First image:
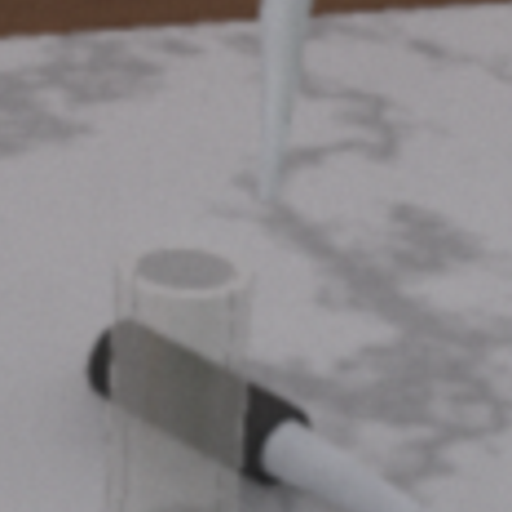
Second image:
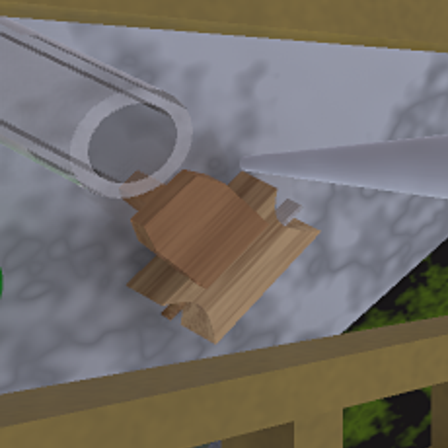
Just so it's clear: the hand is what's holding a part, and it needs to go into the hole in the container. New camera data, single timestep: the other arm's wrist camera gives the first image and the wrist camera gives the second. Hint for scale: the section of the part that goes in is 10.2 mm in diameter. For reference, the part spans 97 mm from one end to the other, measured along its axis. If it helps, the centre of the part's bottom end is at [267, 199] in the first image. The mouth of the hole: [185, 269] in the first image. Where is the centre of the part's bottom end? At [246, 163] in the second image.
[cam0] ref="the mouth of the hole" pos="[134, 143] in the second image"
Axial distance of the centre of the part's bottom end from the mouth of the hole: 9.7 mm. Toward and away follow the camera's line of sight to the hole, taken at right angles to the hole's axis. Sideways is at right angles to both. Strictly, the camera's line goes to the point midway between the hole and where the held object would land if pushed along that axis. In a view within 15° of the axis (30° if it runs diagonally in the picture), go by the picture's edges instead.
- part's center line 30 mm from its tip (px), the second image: [406, 165]
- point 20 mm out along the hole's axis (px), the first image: [197, 96]
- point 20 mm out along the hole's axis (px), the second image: [238, 195]
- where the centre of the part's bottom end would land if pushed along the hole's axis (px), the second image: [198, 140]
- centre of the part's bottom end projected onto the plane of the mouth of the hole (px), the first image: [261, 281]
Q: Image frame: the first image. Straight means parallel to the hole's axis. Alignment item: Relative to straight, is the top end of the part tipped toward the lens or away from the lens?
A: The top end is tipped 19.1° away from the lens.
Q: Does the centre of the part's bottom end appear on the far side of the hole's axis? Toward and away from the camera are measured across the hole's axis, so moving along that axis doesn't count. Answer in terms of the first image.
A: no
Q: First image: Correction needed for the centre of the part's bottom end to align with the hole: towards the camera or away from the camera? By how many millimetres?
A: away, 1.9 mm
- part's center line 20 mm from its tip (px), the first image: [285, 11]
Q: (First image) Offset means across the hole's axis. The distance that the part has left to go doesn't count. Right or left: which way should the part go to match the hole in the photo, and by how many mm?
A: Left, 8.3 mm
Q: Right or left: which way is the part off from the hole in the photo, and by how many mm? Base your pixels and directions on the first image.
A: Right, 8.3 mm
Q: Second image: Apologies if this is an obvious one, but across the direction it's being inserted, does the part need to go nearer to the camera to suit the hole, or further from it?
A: nearer
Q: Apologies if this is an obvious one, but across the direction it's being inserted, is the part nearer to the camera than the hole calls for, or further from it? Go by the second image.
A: further
